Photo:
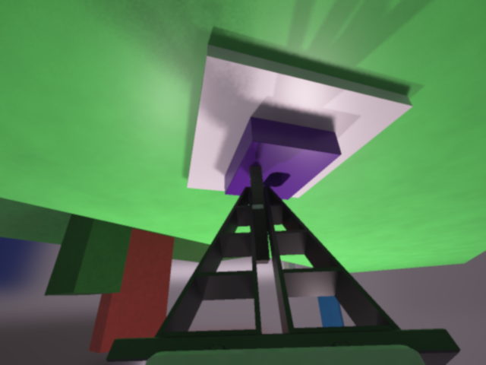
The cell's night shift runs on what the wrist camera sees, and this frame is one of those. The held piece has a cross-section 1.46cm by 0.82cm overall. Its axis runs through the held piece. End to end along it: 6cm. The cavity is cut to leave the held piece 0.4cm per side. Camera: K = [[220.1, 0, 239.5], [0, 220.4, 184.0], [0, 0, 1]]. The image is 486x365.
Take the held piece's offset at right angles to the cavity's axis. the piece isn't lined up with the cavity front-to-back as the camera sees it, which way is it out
forward, toward the camera

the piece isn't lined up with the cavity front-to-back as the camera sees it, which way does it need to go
back, away from the camera

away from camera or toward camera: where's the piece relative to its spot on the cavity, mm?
toward camera, 16 mm

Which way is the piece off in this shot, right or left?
It's off to the left.

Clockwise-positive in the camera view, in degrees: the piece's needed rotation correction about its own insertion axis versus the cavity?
18.8°

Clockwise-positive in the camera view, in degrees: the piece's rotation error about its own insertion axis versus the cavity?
-18.8°

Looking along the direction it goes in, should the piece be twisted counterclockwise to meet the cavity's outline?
No.
